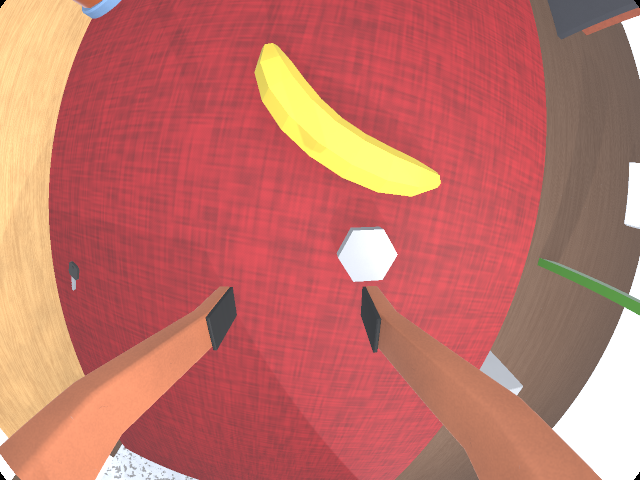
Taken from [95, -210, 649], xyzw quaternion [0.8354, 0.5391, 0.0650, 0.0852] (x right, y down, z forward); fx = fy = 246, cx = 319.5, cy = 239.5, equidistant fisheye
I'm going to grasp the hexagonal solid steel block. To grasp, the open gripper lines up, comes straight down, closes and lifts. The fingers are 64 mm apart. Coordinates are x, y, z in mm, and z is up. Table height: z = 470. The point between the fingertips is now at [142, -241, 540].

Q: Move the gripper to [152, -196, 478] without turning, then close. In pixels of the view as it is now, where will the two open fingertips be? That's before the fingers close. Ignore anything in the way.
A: [321, 252] and [405, 250]

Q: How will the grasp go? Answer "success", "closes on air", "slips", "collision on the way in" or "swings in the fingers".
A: success

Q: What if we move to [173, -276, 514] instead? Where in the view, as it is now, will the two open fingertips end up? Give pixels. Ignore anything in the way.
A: [228, 338] and [321, 342]

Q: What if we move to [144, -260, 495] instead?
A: [234, 284] and [325, 284]

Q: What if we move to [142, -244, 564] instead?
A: [214, 327] and [364, 329]

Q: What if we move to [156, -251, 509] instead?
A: [248, 303] and [347, 303]

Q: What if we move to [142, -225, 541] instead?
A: [262, 290] and [391, 288]

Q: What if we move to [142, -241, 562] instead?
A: [220, 322] and [370, 323]

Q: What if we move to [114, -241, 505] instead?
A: [230, 238] and [334, 237]

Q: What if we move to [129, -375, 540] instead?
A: [99, 335] and [158, 351]
